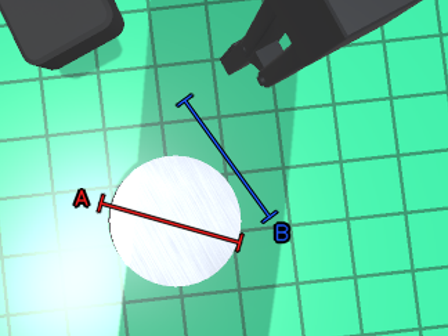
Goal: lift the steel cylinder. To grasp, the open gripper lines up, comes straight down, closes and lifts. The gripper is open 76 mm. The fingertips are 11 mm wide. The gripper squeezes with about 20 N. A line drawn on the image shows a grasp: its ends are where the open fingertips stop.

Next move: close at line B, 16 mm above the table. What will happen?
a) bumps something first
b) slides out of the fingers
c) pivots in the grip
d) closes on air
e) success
d
